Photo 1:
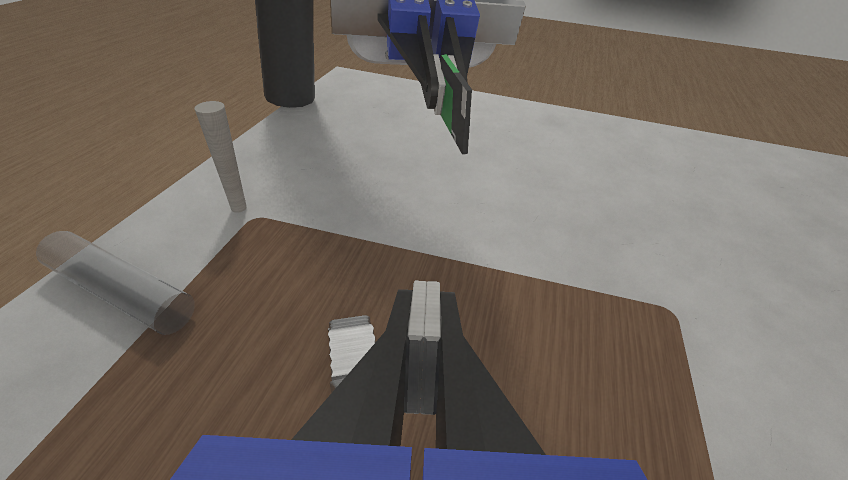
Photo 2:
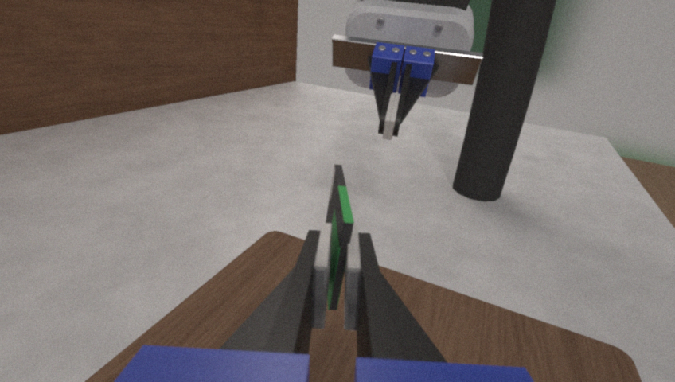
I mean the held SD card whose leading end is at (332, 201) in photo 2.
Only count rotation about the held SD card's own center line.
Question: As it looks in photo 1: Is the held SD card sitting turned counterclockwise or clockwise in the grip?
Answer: counterclockwise
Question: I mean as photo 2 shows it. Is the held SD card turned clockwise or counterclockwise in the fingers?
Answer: clockwise
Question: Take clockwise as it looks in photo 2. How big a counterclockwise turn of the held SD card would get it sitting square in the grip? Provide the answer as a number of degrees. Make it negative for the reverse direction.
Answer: 6
